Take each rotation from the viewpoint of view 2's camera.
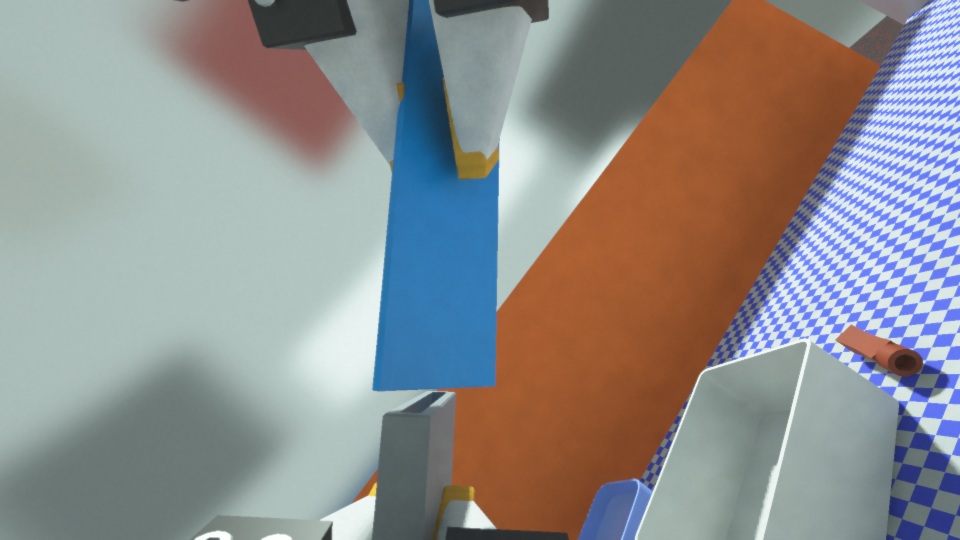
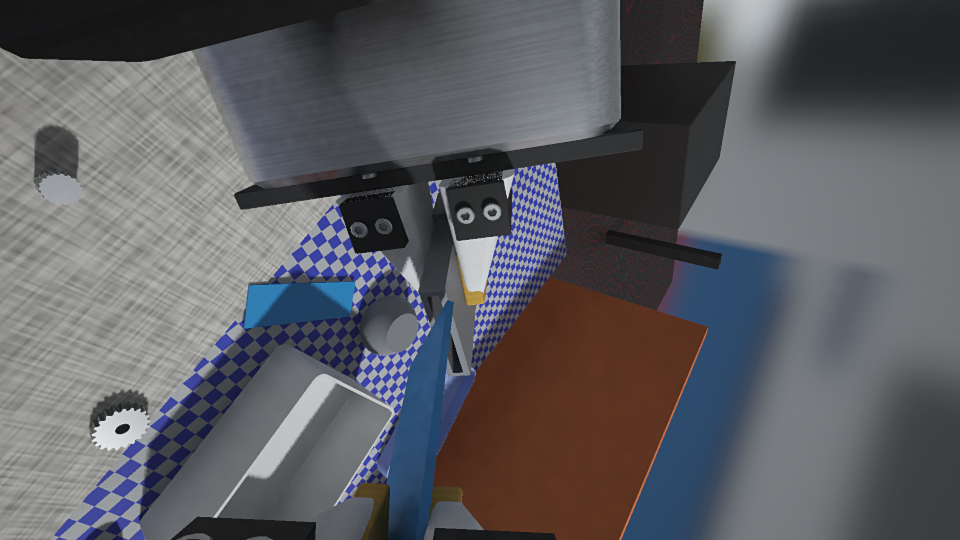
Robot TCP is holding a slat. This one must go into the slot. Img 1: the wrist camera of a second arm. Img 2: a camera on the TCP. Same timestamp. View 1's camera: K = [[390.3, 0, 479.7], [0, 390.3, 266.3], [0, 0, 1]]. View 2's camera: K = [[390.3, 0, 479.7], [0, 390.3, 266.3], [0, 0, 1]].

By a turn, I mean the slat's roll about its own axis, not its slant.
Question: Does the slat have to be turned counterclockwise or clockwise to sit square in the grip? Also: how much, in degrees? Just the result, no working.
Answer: Counterclockwise, 22 degrees
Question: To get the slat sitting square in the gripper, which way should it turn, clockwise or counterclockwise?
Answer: Counterclockwise
